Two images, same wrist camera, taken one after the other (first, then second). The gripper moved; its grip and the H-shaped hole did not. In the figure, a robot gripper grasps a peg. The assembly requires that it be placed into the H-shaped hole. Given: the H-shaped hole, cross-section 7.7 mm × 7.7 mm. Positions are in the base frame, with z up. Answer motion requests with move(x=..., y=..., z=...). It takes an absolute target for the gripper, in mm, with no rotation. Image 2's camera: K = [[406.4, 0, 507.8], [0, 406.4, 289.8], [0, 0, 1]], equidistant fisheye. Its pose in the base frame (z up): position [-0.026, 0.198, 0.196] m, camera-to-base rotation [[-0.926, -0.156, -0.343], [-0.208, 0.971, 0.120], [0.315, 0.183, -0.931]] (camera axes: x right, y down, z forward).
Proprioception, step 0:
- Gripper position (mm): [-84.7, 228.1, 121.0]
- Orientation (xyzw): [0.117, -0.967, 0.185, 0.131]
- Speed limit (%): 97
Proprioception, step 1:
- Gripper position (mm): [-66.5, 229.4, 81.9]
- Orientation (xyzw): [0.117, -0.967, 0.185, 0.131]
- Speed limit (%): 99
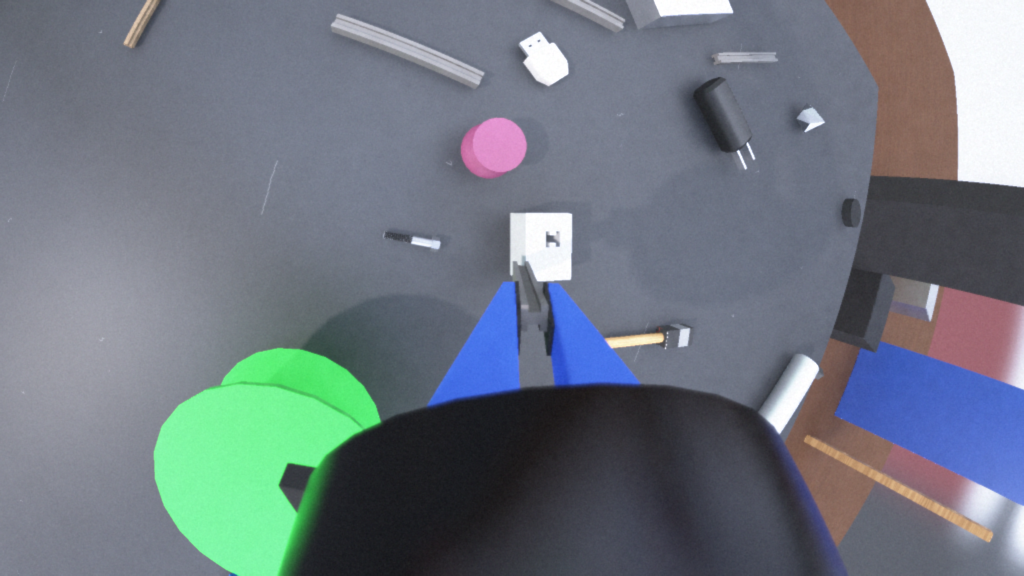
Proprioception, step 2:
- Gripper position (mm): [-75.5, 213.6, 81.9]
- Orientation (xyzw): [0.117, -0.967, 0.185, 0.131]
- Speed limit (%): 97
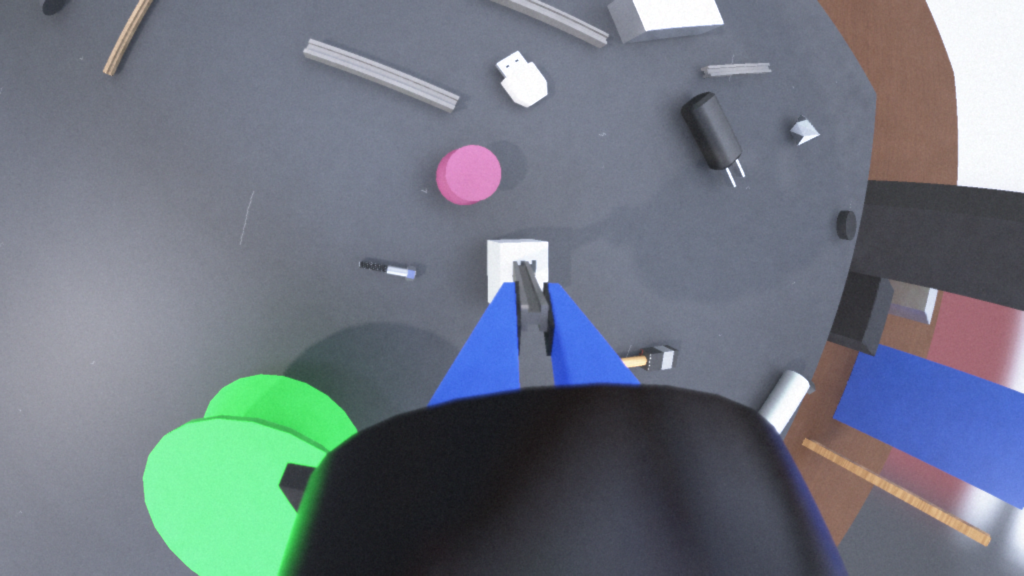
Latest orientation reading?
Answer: [0.117, -0.967, 0.185, 0.131]
